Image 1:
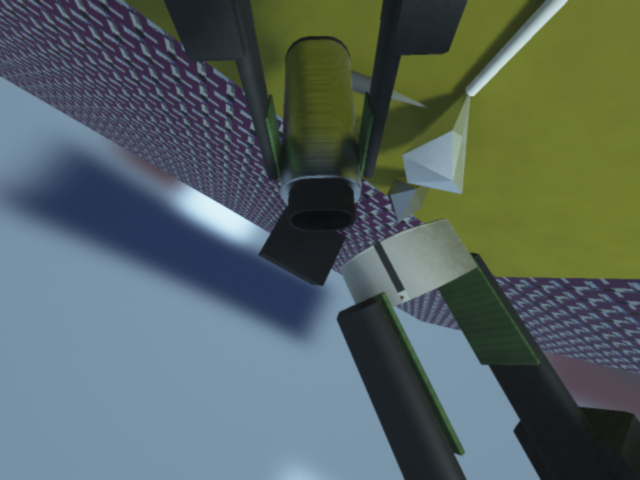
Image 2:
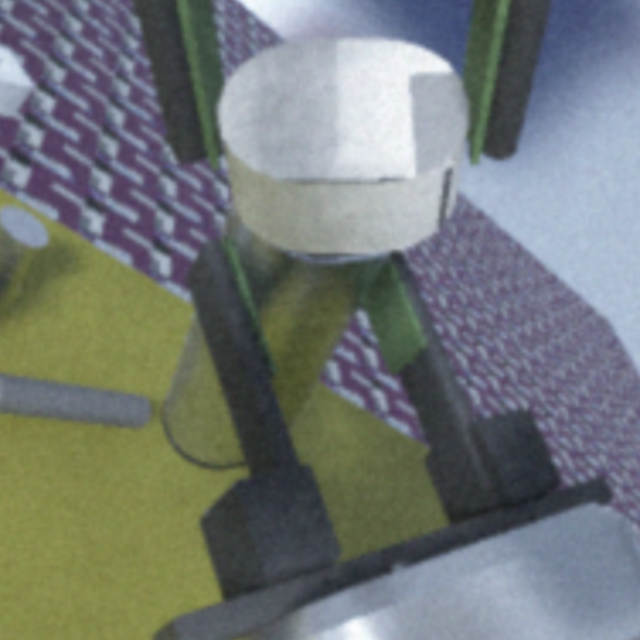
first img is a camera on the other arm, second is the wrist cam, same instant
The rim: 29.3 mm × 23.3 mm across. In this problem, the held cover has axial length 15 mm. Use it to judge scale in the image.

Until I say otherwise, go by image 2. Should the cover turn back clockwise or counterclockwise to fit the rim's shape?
counterclockwise

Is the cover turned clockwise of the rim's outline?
Yes.

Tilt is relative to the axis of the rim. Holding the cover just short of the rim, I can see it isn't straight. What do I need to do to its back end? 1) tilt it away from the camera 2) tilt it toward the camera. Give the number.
1

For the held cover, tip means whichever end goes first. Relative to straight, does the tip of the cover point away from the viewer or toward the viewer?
away

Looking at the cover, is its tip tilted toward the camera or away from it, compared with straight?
away

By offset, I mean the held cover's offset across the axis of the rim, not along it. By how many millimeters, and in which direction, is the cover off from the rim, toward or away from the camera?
33.9 mm toward the camera

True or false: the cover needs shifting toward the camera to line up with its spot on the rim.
False

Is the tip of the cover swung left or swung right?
It's swung right.
